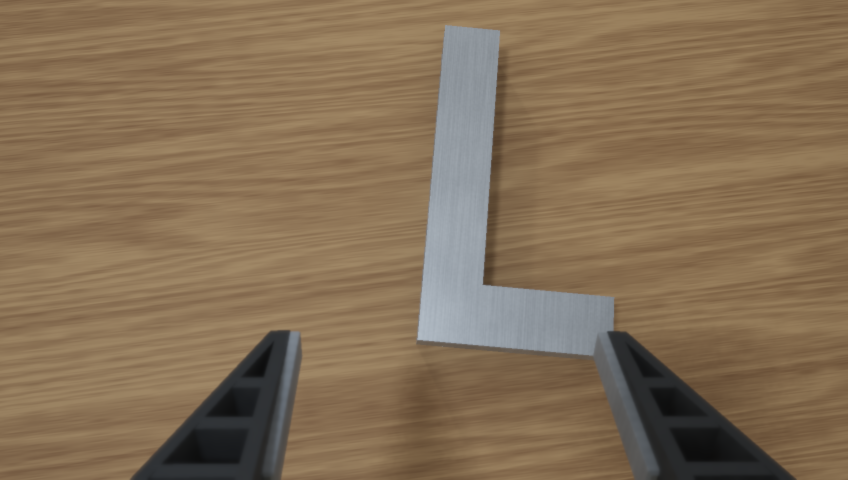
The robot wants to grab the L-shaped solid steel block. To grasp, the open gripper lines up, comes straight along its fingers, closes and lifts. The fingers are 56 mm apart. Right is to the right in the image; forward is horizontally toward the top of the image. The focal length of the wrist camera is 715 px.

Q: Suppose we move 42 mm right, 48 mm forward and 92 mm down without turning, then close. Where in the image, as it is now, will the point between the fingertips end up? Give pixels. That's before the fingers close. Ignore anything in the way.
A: (553, 221)

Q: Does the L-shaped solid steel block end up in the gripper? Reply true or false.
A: false
